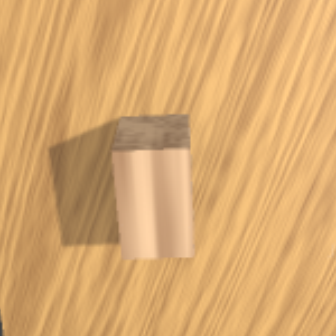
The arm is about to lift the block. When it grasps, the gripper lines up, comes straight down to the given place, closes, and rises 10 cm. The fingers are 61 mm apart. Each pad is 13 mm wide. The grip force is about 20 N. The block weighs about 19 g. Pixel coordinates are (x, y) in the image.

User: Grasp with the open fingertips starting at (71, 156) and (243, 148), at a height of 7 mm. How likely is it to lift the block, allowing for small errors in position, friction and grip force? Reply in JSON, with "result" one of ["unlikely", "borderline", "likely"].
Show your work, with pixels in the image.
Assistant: Way in: clear.
The fingers overlap it by 25 mm from their tips.
Width at the pads: 23 mm
Once gripped, the pads press on it head-on.
Weight: about 19 g
Center of mass: (156, 184), 8 mm horizontally from the middle of where it's gripped
The pads can hold that.
Answer: {"result": "likely"}
